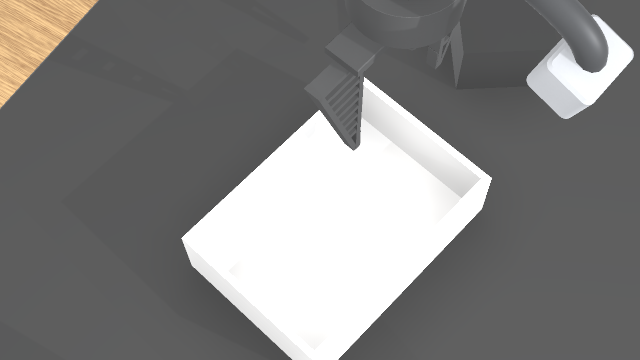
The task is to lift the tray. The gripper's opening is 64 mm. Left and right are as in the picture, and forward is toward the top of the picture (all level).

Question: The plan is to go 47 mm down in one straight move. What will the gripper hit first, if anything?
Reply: The tray
